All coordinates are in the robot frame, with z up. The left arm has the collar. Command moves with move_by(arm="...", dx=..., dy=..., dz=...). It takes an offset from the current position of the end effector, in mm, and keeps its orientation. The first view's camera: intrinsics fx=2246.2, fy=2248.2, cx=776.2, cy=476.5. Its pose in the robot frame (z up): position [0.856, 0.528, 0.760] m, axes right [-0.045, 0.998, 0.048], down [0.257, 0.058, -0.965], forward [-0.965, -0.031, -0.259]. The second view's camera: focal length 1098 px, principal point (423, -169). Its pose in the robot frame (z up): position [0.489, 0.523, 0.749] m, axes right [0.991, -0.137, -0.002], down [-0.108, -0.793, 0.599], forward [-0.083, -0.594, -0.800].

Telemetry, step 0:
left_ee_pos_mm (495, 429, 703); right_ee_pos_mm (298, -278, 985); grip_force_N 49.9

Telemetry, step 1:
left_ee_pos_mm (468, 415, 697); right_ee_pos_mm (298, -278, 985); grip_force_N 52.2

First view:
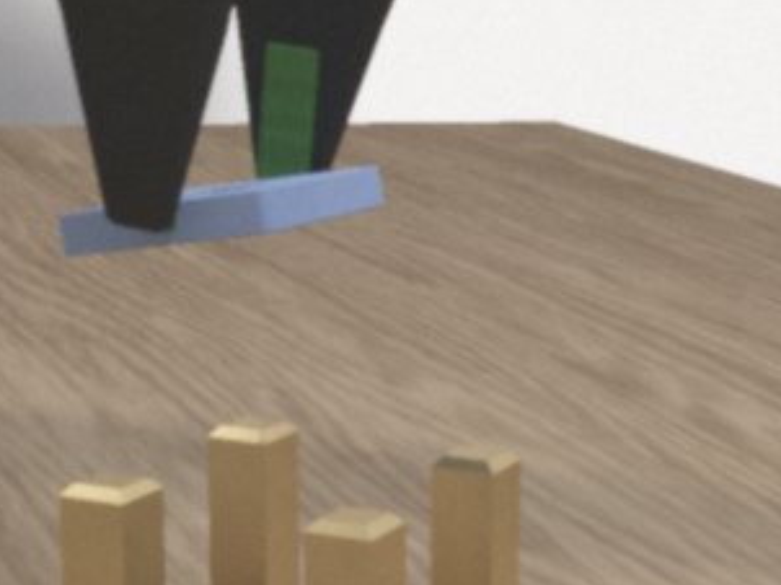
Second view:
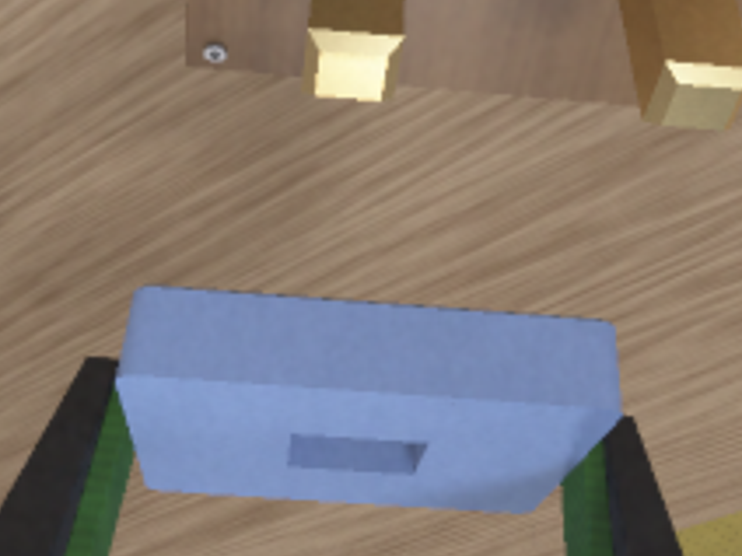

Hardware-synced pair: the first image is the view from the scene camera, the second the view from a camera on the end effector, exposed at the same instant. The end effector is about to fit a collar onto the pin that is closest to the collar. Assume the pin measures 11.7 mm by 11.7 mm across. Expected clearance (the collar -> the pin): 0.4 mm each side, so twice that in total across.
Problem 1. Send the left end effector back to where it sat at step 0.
move_by(arm="left", dx=27, dy=14, dz=6)
